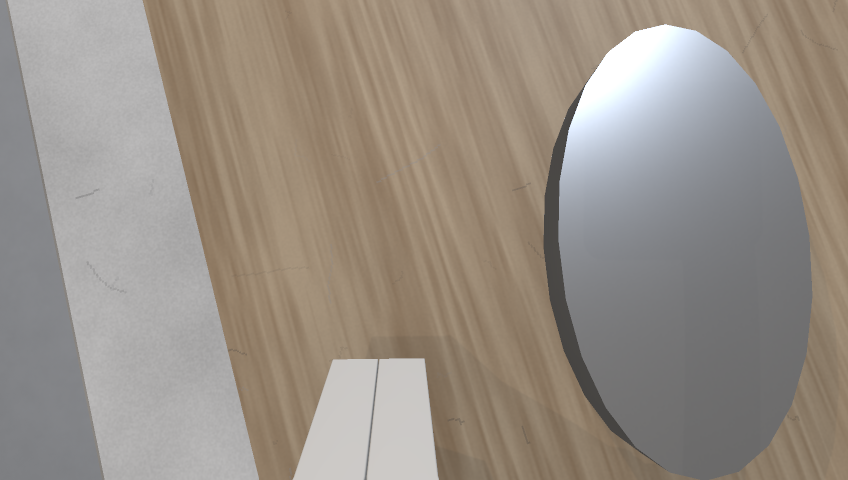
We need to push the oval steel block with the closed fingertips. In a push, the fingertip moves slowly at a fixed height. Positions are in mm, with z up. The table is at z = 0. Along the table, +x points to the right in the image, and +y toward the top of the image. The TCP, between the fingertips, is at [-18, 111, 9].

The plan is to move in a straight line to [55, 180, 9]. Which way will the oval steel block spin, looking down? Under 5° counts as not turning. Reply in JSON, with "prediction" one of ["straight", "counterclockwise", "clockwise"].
{"prediction": "clockwise"}

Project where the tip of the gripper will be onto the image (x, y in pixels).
[677, 109]
